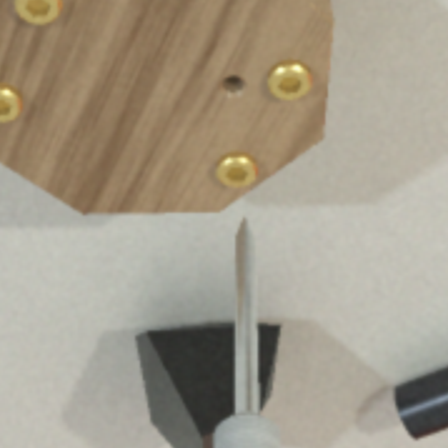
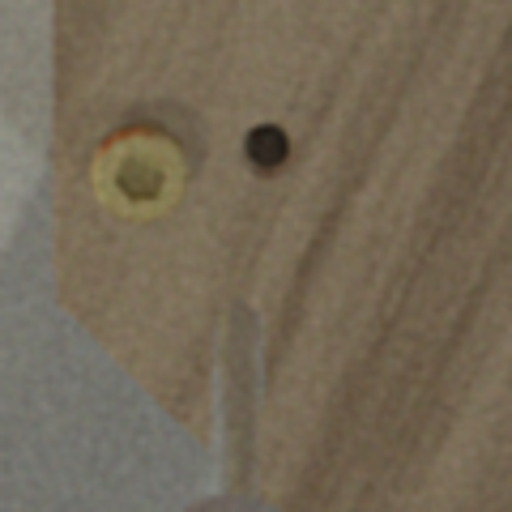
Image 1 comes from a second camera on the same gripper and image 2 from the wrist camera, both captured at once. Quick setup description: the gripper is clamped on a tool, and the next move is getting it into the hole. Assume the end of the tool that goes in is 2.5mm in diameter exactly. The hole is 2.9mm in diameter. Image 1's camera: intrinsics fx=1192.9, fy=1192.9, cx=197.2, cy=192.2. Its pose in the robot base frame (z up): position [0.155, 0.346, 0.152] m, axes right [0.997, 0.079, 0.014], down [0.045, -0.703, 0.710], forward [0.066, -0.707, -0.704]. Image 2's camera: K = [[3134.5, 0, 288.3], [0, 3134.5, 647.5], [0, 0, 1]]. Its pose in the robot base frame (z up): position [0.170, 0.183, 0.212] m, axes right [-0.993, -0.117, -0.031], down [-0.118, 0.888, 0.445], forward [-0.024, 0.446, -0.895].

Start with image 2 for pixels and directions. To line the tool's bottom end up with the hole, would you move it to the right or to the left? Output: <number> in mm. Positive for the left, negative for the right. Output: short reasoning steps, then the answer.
Tip at [240, 299], hole at [266, 148]
Gap along the axis ≈ 25.4 mm
Pushed straight in, it lands at [259, 156]
Its miss has a component of 6.5 px to the left
Scale that way ≈ 16.35 px/mm
Offset = 6.5 / 16.35 = 0.4 mm
=> -0.4
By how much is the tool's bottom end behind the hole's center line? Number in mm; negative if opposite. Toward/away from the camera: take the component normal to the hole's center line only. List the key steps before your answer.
Image 2: tip at [240, 299], hole at [266, 148]
Image 1: tip at [244, 218], hole at [233, 86]
Let g be the gap along the axis, d the offset away from image 2's camera, and s the offset to the right in image 2
s ≈ -0.4 mm
In image 2 it looks 8.2 mm out along the axis: 0.3 g + 0.95 d = 8.2
In image 1 it looks 16.0 mm out along the axis: 0.65 g - 0.75 d - 0.11 s = 16.0
Solving: g = 25.3 mm, d = 0.6 mm
=> 0.6
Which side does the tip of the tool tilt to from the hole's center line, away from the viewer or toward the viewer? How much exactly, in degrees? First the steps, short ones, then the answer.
If it were straight, the tool would be seen about 20° from end-on
It's seen about 22° from end-on
Its back end leans 22 - 20 = 2° away from the viewer, so its tip points toward the viewer
=> Toward, 2°
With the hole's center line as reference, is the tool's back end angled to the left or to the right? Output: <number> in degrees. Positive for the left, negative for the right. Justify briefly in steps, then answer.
Tip at [240, 299]
20 mm back along its center line: [235, 454]
If it were straight, that would be at [222, 442]
The difference has a component of 14.5 px to the right
At about 20.71 px/mm, that's 14.5 / 20.71 = 0.7 mm
Its back end leans asin(0.7 / 20) = 2° that way, so its tip points to the left
=> -2
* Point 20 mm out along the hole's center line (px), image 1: [239, 189]
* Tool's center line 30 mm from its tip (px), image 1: [247, 422]
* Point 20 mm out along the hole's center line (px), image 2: [253, 257]
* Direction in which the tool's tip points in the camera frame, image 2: [0.00, -0.47, 0.88]
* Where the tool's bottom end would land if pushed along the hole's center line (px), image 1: [236, 83]
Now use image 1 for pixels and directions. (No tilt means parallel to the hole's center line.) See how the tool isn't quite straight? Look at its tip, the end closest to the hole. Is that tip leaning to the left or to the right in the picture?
Right
